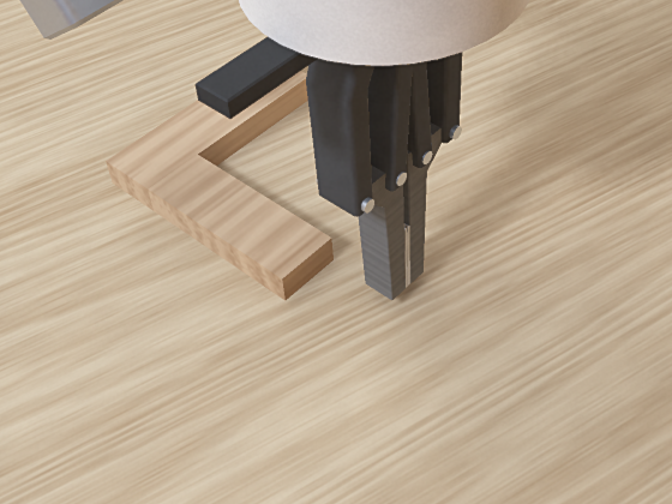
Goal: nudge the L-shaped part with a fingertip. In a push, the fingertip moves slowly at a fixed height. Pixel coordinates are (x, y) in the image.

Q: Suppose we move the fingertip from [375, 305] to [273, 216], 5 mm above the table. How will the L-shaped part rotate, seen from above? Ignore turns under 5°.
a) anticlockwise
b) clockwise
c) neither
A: c
